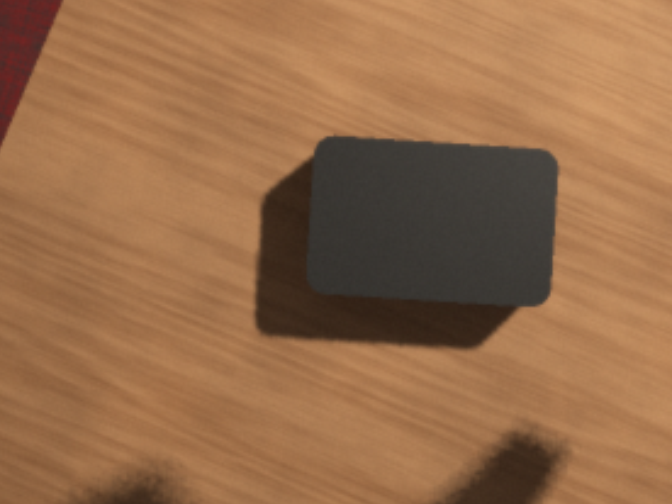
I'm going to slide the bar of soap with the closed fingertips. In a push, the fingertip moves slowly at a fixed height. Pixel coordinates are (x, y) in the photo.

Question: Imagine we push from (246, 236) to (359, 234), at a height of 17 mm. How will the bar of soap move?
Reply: It slides along with almost no turn.
